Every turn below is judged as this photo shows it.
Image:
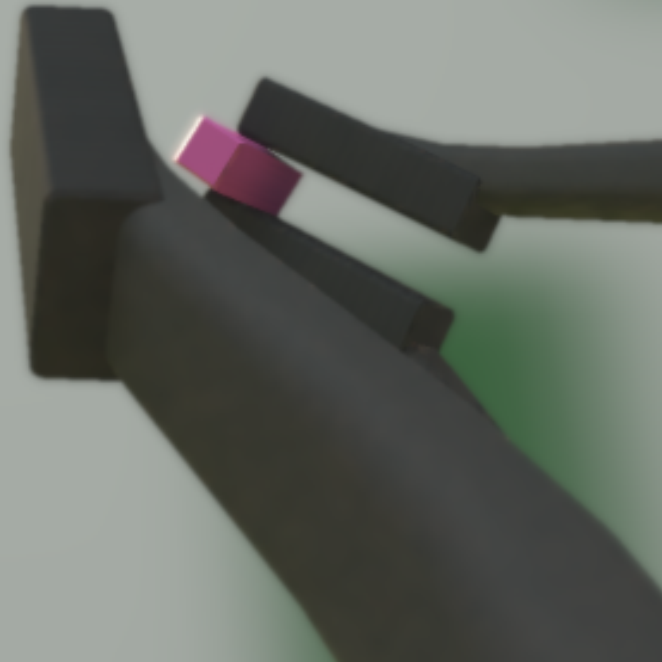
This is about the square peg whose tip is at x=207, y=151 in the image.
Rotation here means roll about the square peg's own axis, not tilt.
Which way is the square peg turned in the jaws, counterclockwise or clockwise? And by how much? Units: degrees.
7° clockwise

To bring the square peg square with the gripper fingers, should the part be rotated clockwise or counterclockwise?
Counterclockwise
